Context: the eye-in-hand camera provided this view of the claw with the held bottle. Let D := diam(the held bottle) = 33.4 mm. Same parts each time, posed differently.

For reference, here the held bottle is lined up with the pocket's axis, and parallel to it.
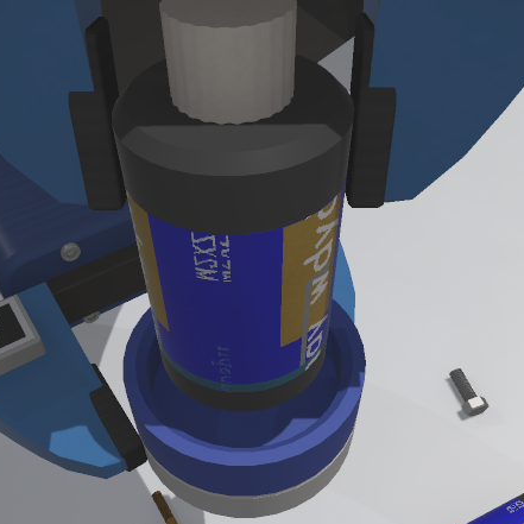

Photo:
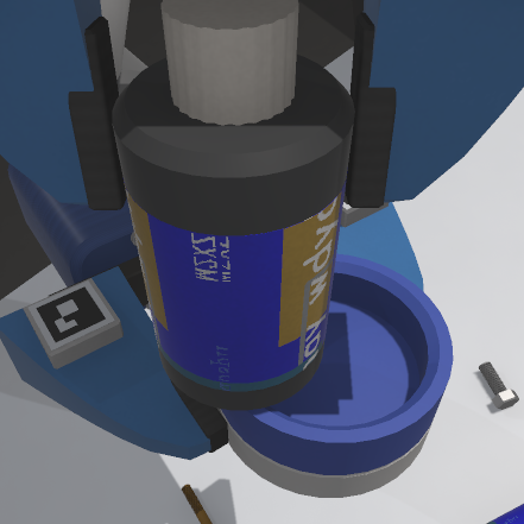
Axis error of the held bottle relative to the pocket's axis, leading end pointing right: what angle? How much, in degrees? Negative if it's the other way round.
-1
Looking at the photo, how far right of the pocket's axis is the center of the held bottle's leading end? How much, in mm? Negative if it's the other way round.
-18.1
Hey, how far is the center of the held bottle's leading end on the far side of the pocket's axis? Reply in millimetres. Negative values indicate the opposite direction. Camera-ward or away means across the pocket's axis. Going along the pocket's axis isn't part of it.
-4.1
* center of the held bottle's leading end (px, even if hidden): (241, 344)
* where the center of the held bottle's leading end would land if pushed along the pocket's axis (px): (241, 346)

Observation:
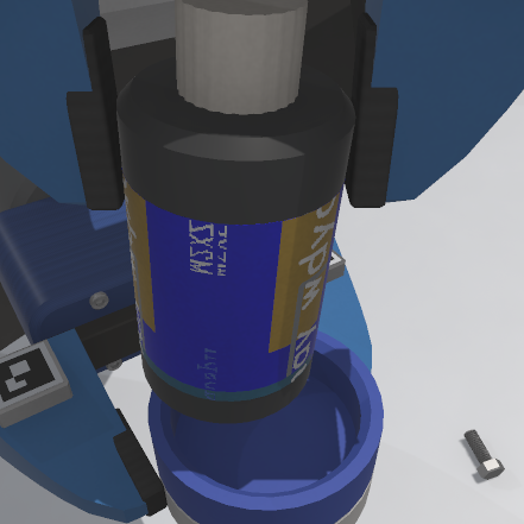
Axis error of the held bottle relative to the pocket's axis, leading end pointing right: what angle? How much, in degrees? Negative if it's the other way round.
-4
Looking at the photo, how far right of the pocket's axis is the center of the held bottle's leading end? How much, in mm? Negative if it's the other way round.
-7.7
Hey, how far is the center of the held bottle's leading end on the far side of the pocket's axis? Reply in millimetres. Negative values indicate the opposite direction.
0.2
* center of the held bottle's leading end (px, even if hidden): (226, 360)
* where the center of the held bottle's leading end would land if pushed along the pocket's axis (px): (229, 401)

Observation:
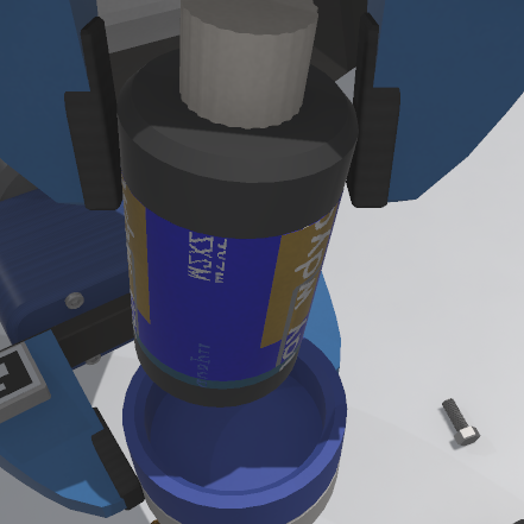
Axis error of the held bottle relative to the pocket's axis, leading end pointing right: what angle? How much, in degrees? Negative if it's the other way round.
-7
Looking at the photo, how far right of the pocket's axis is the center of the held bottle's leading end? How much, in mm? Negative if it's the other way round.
-2.8
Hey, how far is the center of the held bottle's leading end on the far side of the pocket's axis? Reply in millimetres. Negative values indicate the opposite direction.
2.5
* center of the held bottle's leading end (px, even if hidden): (217, 341)
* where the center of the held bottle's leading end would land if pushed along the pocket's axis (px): (221, 392)

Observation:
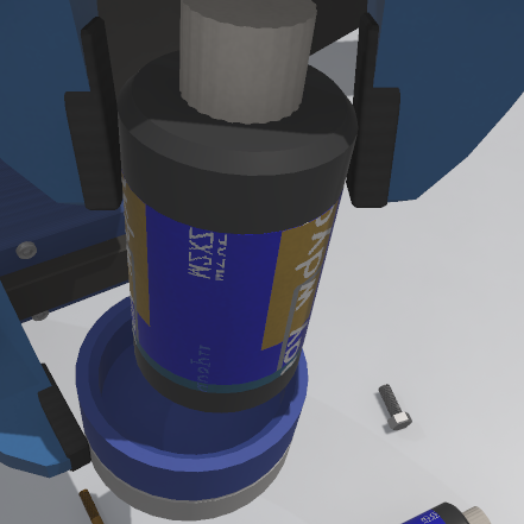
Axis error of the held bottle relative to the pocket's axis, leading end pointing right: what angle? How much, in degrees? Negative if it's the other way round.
1
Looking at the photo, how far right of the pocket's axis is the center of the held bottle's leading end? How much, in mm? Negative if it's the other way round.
4.5
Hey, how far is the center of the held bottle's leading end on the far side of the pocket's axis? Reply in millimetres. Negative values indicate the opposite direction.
-2.3
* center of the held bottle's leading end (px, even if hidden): (217, 347)
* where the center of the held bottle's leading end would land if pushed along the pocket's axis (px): (214, 373)

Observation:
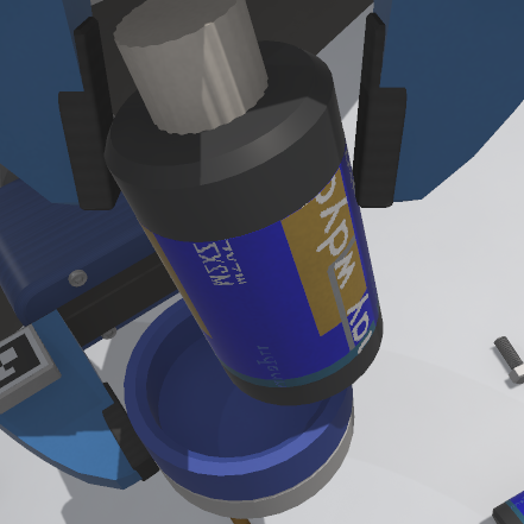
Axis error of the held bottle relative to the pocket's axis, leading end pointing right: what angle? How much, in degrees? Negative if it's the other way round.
7
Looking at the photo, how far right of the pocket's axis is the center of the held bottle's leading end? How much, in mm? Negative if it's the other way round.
15.0
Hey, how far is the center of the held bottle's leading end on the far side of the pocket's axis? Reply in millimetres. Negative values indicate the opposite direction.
-3.6
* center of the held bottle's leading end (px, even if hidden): (301, 338)
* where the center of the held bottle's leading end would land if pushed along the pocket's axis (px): (305, 361)

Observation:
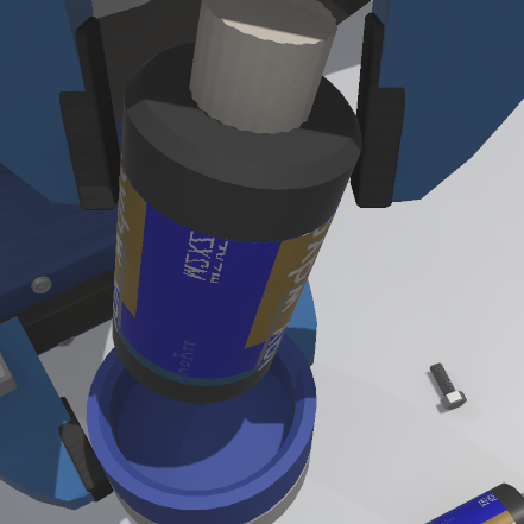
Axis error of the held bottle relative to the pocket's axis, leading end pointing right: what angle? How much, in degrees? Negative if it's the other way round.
-13
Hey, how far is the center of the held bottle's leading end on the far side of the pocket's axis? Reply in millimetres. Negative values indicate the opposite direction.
5.2
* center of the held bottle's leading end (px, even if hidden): (194, 336)
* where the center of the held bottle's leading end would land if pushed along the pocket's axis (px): (200, 374)

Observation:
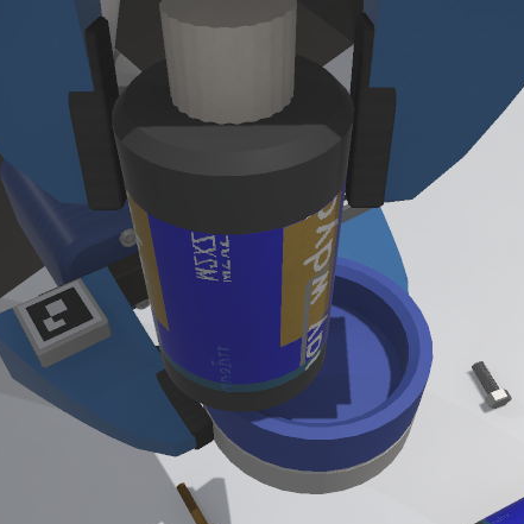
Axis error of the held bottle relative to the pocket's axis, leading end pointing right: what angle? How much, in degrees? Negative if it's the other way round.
0
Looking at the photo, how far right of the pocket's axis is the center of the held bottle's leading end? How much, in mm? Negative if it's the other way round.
-14.2
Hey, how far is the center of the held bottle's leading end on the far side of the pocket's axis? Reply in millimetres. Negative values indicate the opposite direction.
-5.5
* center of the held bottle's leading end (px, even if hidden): (243, 346)
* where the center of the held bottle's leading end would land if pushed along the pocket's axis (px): (243, 352)
